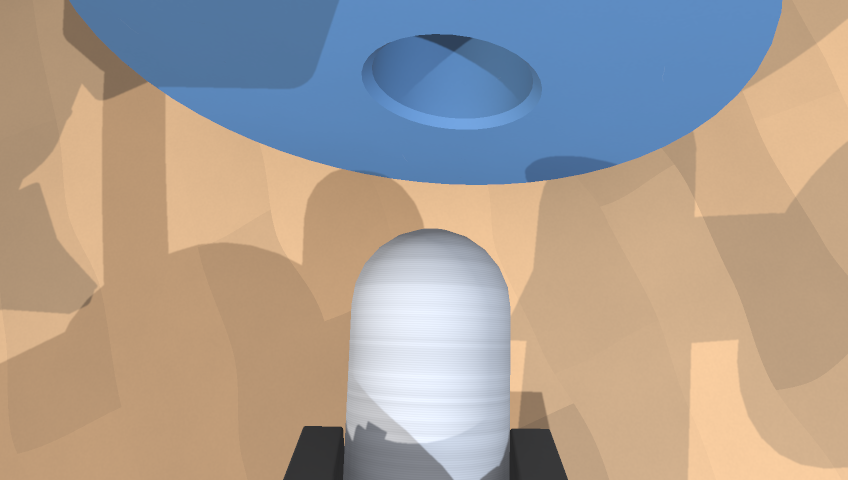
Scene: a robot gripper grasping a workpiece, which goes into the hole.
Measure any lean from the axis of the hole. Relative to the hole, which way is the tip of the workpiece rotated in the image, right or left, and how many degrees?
Left, 5 degrees

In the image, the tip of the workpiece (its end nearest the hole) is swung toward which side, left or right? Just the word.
left

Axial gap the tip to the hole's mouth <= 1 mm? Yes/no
No
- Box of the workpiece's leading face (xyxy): [417, 228, 448, 233]

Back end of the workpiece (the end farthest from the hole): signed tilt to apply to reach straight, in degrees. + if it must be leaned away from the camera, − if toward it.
-6°

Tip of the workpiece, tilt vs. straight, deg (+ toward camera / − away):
6°
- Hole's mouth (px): (450, 88)
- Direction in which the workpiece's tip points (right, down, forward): [0.03, -0.99, 0.16]
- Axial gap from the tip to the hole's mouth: 30 mm
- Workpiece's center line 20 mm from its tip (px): (430, 329)

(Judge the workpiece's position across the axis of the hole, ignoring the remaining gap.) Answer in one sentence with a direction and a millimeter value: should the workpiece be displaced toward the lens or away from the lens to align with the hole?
It should be displaced 5 mm toward the lens.
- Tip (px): (432, 231)
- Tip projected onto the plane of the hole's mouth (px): (448, 100)
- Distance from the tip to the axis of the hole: 5 mm
